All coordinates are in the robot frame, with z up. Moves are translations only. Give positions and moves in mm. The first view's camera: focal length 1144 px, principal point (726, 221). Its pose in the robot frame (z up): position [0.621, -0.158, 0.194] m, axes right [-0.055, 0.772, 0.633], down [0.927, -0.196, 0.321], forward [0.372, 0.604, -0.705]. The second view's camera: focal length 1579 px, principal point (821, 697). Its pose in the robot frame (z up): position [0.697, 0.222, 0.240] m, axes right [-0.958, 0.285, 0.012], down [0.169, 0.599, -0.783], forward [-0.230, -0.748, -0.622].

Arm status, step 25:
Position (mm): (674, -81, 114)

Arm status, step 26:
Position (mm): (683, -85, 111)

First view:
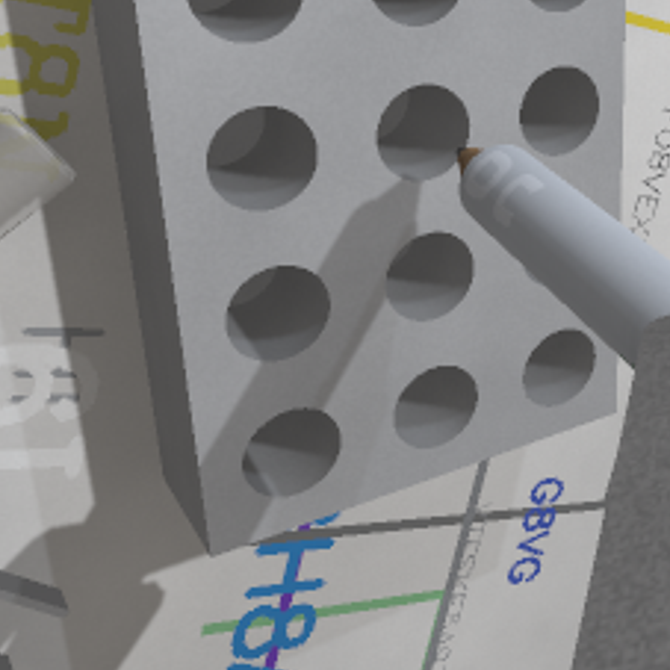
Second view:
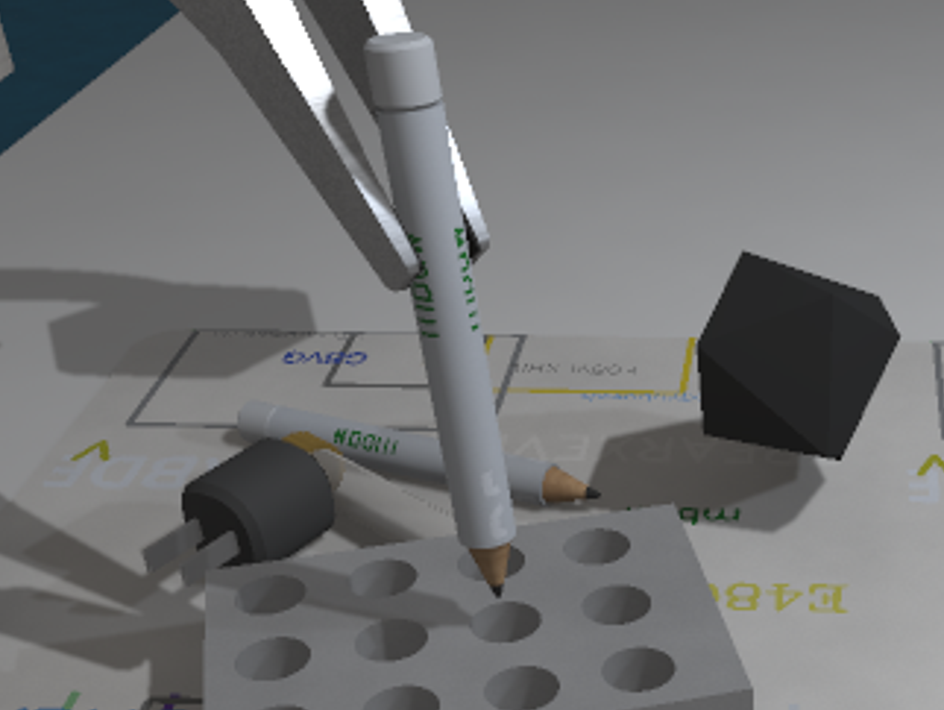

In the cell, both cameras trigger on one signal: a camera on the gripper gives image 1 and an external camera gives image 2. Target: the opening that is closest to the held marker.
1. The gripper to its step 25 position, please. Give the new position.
(674, -81, 114)
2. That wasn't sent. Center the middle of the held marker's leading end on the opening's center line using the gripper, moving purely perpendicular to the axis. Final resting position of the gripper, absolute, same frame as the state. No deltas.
(682, -87, 111)
